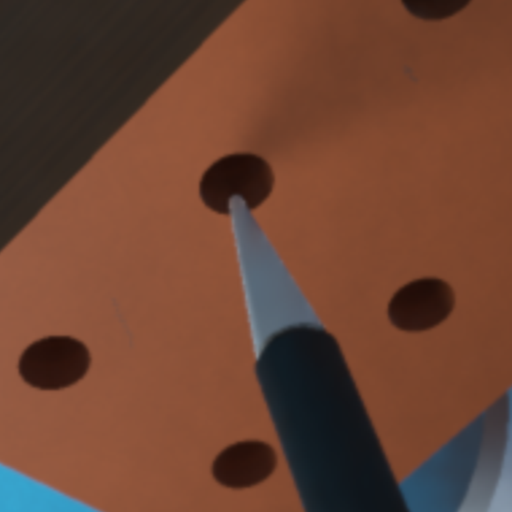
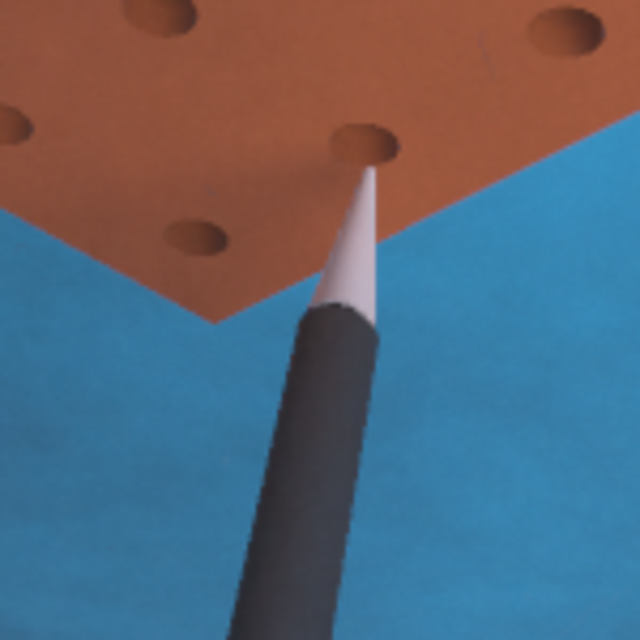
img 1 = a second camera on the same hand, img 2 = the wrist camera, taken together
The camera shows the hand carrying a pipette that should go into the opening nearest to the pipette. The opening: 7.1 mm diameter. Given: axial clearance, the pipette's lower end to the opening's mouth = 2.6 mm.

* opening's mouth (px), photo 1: (236, 184)
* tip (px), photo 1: (235, 200)
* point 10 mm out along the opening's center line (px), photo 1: (261, 258)
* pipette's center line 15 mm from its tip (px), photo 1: (288, 337)
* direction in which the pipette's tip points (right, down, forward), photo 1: [-0.24, -0.57, 0.78]
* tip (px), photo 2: (369, 171)
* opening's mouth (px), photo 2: (364, 144)
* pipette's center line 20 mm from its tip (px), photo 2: (331, 368)
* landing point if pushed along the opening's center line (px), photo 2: (371, 147)
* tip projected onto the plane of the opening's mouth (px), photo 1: (229, 182)

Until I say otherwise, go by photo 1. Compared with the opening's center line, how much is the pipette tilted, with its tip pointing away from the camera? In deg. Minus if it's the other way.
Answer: -10

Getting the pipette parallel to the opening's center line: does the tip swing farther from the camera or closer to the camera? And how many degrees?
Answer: 10° farther

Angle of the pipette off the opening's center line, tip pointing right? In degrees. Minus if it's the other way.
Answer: -2

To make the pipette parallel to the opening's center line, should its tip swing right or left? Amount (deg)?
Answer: 2° right

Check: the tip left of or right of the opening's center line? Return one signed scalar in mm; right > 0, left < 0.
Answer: -0.6

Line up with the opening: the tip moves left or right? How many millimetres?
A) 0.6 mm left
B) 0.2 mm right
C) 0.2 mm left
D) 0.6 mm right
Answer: D
